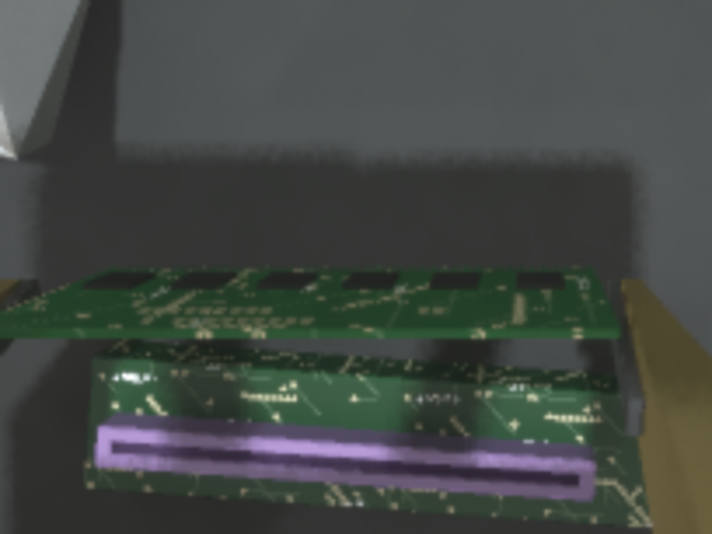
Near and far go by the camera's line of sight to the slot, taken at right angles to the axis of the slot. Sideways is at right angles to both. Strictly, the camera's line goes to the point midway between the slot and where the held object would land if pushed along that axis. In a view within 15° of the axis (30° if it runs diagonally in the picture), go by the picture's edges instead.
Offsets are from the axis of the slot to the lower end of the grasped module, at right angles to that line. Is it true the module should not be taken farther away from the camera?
No
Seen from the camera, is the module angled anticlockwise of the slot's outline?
Yes
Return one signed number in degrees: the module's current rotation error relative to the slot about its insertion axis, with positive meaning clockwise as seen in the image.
-4
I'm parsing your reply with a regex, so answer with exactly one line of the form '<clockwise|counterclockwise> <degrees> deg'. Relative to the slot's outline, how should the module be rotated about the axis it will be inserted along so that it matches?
clockwise 4 deg
